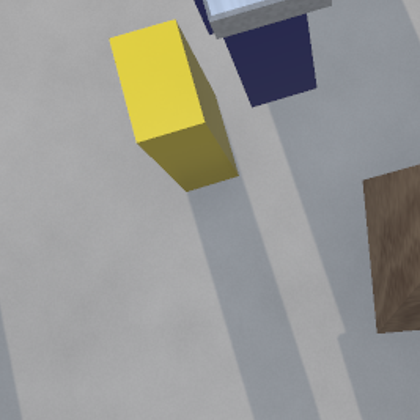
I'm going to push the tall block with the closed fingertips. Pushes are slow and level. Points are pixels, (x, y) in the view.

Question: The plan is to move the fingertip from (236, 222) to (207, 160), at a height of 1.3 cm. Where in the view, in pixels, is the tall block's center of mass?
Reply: (181, 115)

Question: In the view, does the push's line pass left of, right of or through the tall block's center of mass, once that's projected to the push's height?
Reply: Through it

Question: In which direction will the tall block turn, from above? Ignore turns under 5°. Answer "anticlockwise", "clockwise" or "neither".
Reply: neither
